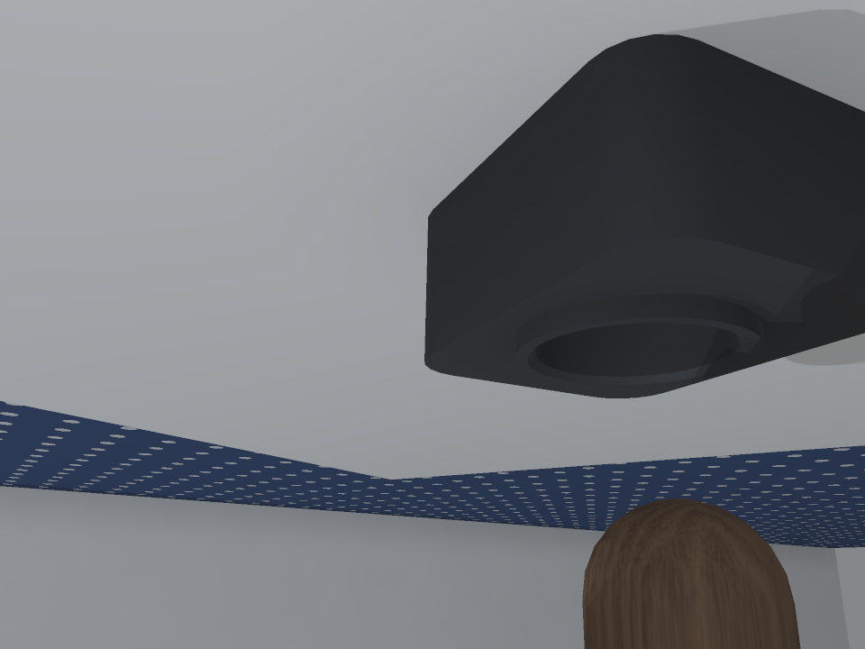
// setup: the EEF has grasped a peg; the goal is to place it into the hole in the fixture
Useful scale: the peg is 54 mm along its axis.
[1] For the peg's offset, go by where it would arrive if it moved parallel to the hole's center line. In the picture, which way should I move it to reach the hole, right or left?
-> left

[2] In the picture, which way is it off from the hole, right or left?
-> right

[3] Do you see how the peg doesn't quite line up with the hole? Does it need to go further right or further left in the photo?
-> It needs to go further left.

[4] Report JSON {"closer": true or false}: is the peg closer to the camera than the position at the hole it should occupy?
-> {"closer": false}

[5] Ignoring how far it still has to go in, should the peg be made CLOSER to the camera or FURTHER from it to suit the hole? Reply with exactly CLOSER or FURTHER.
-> CLOSER

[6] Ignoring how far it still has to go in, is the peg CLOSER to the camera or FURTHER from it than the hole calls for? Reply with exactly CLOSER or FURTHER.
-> FURTHER
